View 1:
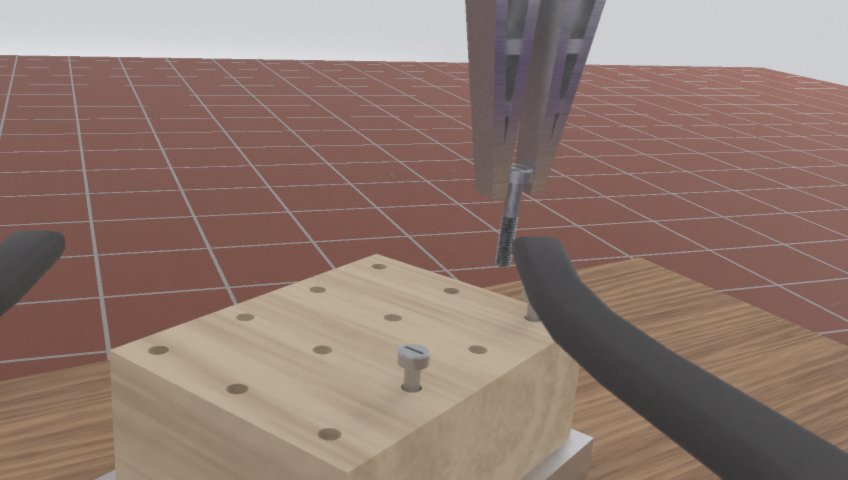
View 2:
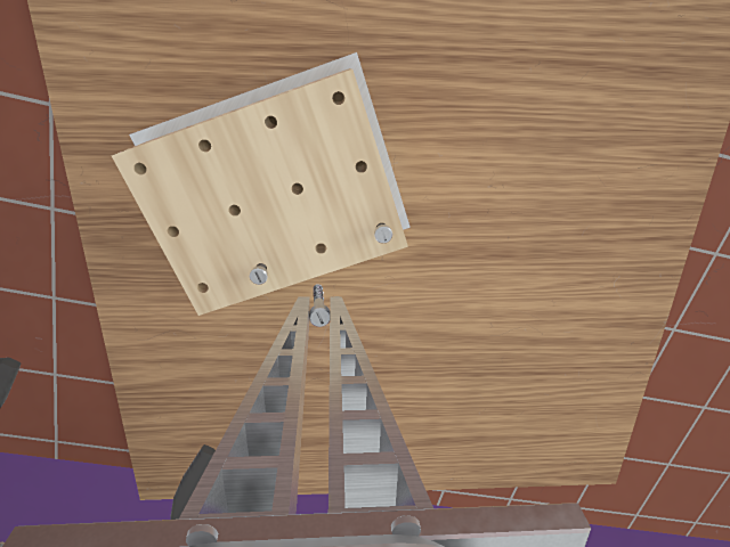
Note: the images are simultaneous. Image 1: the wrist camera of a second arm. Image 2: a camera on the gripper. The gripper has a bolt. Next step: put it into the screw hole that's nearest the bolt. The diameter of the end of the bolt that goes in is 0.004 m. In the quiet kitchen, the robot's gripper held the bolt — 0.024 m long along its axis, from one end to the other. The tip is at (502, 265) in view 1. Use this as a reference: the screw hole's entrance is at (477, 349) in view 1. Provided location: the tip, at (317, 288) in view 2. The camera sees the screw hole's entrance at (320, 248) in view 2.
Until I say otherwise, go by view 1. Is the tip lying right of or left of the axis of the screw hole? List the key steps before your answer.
Tip at (502, 265), screw hole at (477, 349)
Gap along the axis ≈ 26.0 mm
Pushed straight in, it lands at (492, 361)
Its miss has a component of 16.0 px right
Scale that way ≈ 3.93 px/mm
Offset = 16.0 / 3.93 = 4.1 mm
Answer: right
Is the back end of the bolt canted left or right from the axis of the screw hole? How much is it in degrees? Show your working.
Tip at (502, 265)
20 mm back along its center line: (514, 185)
If it were straight, that would be at (510, 185)
The difference has a component of 4.0 px right
At about 4.26 px/mm, that's 4.0 / 4.26 = 0.9 mm
Its back end leans asin(0.9 / 20) = 3° that way, so its tip points left
Answer: 3 deg right
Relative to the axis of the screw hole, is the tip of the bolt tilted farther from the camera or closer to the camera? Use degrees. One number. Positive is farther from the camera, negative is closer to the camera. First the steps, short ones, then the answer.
If it were straight, the bolt would be seen about 70° from end-on
It's seen about 73° from end-on
Its back end leans 73 - 70 = 3° farther from the camera, so its tip points closer to the camera
Answer: -3
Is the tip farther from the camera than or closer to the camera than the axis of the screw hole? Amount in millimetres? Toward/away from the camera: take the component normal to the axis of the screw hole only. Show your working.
View 1: tip at (502, 265), screw hole at (477, 349)
View 2: tip at (317, 288), screw hole at (320, 248)
Let g be the gap along the axis, d the offset away from view 1's camera, and s the offset to the right in view 1
s ≈ 4.1 mm
In view 1 it looks 20.9 mm out along the axis: 0.9 g + 0.43 d = 20.9
In view 2 it looks 16.0 mm out along the axis: 0.35 g - 0.76 d + 0.55 s = 16.0
Solving: g = 26.1 mm, d = -6.1 mm
Answer: 6.1 mm closer
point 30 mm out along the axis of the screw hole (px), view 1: (488, 240)
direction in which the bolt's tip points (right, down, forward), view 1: [-0.12, 0.95, 0.29]
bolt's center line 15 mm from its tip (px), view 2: (319, 305)
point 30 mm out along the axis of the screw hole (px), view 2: (319, 275)
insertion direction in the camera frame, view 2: [-0.06, -0.40, 0.91]
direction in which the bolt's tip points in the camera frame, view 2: [-0.12, -0.40, 0.91]
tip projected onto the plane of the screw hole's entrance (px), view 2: (319, 263)
